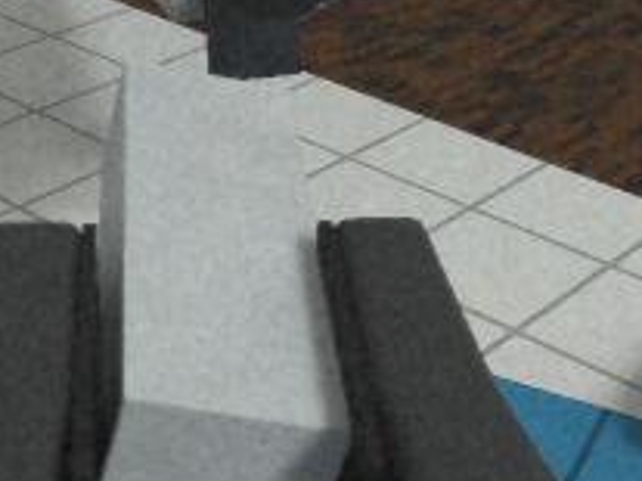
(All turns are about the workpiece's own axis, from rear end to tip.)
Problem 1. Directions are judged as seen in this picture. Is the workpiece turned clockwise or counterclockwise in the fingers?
clockwise
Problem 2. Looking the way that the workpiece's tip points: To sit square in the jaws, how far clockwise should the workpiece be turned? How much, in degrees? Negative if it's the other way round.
-13
